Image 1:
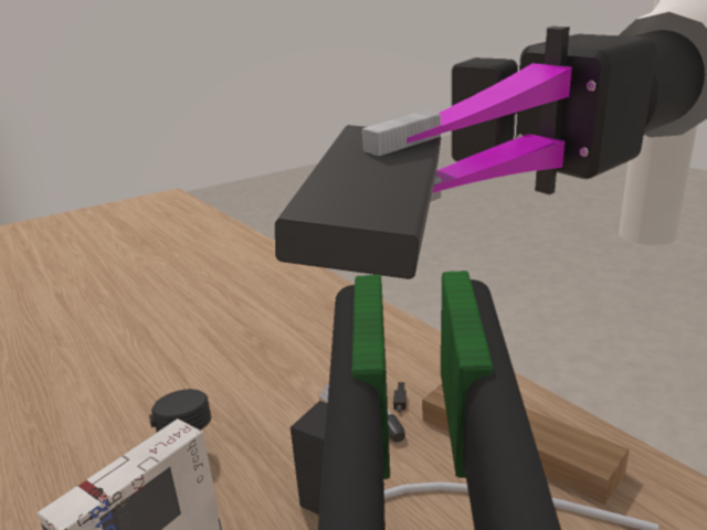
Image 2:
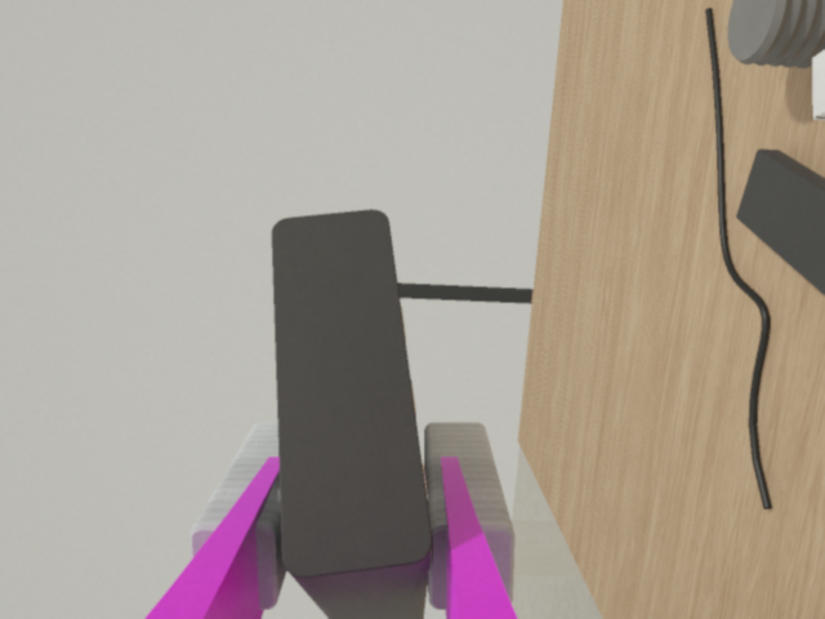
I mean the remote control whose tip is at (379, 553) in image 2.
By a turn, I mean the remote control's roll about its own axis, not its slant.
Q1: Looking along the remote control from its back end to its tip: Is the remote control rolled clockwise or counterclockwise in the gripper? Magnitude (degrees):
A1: 7.1° counterclockwise
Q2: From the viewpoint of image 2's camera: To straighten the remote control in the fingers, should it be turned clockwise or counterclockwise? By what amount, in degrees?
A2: 7.1° clockwise
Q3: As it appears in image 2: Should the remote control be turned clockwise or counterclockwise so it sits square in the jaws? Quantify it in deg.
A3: 7.1° clockwise
